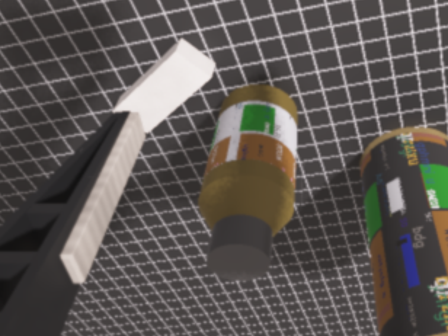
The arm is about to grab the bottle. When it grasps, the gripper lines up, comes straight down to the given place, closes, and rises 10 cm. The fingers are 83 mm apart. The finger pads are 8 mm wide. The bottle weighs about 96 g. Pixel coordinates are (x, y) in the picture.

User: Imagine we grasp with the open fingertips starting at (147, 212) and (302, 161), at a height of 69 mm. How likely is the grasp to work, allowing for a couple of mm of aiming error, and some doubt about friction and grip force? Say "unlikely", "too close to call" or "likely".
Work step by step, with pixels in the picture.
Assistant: Way in: clear.
The fingers overlap it by 7 mm from their tips.
They meet a corner or a slope.
That's too steep for friction to hold.
Answer: unlikely
